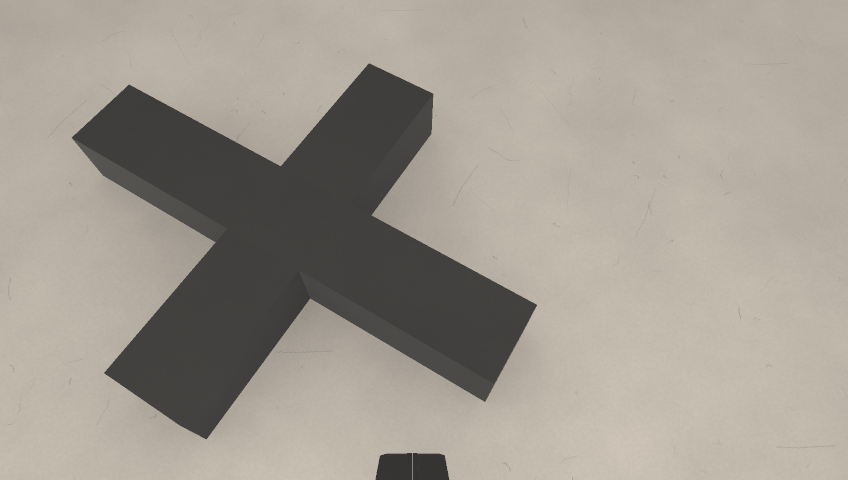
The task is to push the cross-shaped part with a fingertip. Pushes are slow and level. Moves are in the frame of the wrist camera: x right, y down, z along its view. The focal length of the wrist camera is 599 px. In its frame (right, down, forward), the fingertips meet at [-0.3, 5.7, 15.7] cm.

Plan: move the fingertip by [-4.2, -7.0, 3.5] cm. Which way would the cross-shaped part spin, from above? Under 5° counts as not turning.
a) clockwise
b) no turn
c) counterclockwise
b
